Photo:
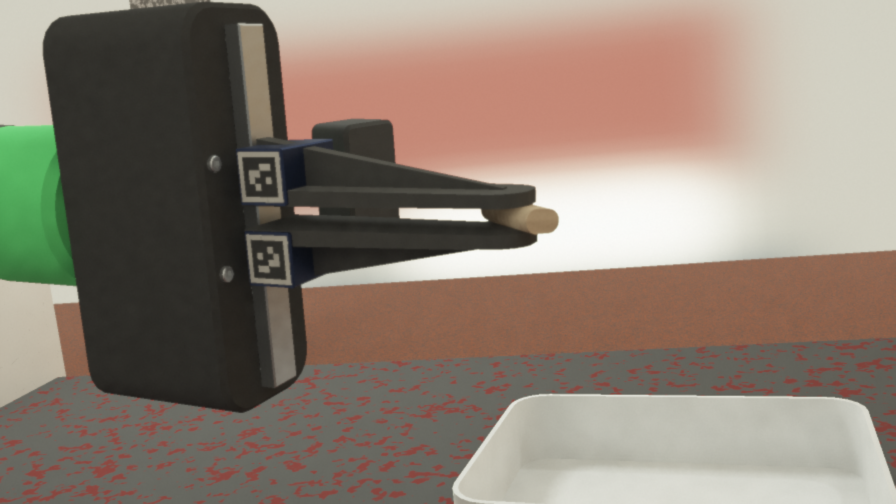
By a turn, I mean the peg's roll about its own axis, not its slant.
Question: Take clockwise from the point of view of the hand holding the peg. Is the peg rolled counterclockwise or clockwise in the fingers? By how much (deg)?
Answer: counterclockwise, 5°
